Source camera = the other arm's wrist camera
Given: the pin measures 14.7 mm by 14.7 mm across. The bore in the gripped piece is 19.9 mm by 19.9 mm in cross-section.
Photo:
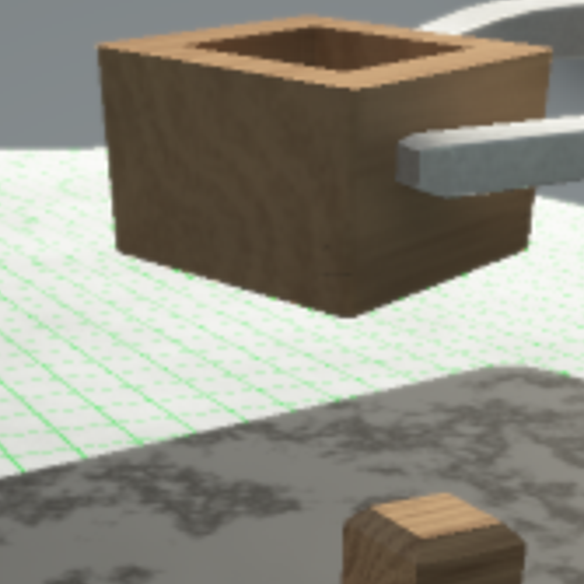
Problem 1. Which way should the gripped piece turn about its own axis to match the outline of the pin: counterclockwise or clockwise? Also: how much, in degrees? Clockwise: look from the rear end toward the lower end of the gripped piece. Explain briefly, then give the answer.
Across its lower end, its midline runs from [215, 222] to [449, 282]
Matched to the pin, that would run from [255, 214] to [408, 293]
So it's rolled about 20° counterclockwise
Final answer: clockwise, 20°
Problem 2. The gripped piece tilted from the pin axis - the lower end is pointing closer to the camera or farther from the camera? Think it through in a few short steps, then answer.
If it were straight, the gripped piece would be seen about 81° from end-on
It's seen about 75° from end-on
Its rear end leans 81 - 75 = 6° closer to the camera, so its lower end points farther from the camera
Final answer: farther
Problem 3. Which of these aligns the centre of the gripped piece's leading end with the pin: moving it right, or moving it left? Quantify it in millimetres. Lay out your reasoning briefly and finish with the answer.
Lower end at [325, 250], pin at [435, 514]
Gap along the axis ≈ 25.1 mm
Pushed straight on, it lands at [319, 484]
Its miss has a component of 117.8 px left
Scale that way ≈ 8.79 px/mm
Offset = 117.8 / 8.79 = 13.4 mm
Final answer: right, 13.4 mm
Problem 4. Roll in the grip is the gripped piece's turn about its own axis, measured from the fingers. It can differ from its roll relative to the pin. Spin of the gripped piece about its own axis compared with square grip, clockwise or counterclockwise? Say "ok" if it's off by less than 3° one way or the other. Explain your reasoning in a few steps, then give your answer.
Across its lower end, its midline runs from [215, 222] to [449, 282]
Square in the fingers, that would run from [255, 214] to [408, 293]
So it's rolled about 20° counterclockwise
Final answer: counterclockwise
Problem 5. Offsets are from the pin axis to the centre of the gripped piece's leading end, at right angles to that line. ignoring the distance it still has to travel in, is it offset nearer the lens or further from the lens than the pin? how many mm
further from the lens, 8.1 mm
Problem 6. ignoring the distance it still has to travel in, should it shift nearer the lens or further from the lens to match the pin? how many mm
nearer the lens, 8.1 mm
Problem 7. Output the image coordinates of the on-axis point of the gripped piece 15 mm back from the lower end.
[328, 85]
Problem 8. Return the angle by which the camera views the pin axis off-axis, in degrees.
70°
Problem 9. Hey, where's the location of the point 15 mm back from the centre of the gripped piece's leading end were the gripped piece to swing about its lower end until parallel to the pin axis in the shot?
[329, 83]
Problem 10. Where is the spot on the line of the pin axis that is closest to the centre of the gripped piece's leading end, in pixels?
[456, 269]
